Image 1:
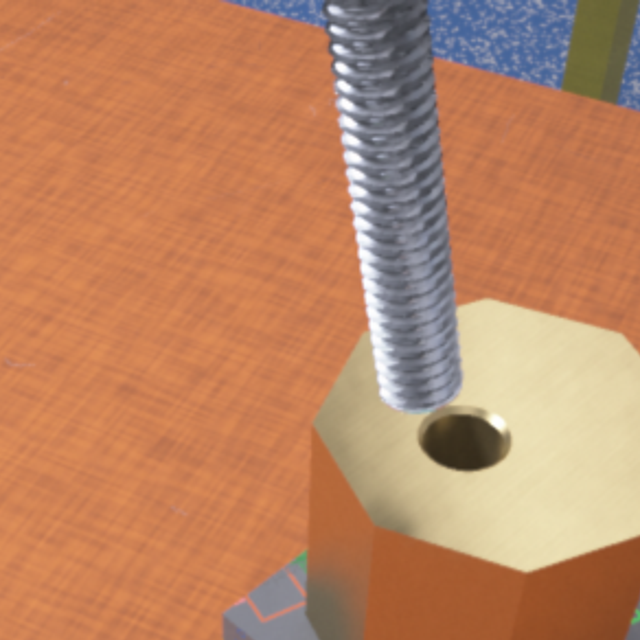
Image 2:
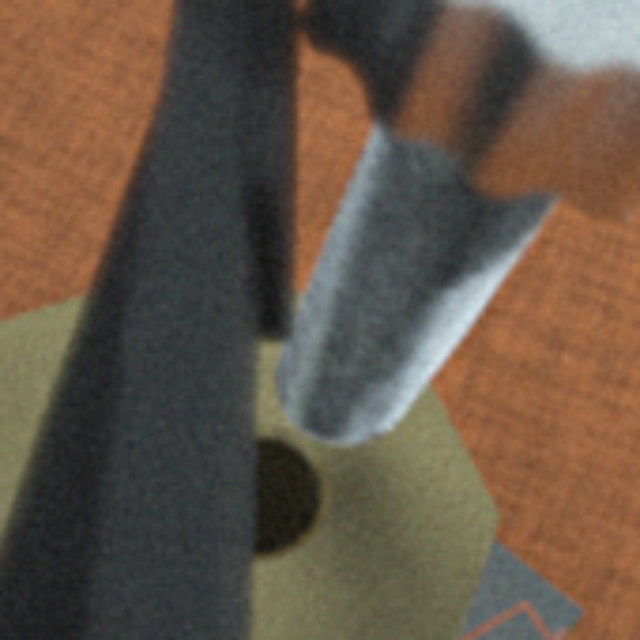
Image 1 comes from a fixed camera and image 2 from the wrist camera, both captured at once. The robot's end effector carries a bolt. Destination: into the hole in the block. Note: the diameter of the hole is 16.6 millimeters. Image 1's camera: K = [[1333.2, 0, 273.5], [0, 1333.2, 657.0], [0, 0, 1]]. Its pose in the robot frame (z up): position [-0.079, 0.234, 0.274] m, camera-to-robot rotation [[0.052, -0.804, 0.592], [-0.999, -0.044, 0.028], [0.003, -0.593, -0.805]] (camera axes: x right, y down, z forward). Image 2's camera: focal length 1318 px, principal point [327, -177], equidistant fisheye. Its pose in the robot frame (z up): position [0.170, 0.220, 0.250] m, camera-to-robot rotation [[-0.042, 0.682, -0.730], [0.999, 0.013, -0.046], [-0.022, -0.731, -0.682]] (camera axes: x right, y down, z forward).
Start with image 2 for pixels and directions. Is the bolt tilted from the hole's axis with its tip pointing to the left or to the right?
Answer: left
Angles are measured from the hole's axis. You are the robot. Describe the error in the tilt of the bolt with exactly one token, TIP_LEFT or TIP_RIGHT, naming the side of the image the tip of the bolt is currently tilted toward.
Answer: TIP_LEFT
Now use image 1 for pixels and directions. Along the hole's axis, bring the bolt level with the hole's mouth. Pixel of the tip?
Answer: [412, 462]
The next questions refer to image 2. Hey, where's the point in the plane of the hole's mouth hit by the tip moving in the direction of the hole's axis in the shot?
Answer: [341, 440]
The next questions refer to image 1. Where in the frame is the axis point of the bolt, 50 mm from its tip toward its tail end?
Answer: [391, 138]
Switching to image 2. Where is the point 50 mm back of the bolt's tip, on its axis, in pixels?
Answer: [439, 206]
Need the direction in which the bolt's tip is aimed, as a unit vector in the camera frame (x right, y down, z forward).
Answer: [-0.16, 0.66, 0.73]
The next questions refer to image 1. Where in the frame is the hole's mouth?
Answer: [464, 437]
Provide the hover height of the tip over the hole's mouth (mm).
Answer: 19.2 mm
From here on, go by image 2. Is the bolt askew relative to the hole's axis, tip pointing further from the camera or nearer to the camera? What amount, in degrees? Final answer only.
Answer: further, 6 degrees
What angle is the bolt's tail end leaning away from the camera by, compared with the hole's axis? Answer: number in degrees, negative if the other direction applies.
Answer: -6
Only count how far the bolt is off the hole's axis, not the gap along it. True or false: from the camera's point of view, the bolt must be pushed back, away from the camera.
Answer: False
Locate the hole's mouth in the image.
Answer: [256, 491]
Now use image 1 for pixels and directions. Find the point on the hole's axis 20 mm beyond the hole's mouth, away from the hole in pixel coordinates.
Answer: [477, 361]
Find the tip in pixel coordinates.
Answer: [421, 389]
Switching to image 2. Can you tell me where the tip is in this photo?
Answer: [339, 385]
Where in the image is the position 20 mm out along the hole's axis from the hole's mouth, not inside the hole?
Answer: [244, 438]
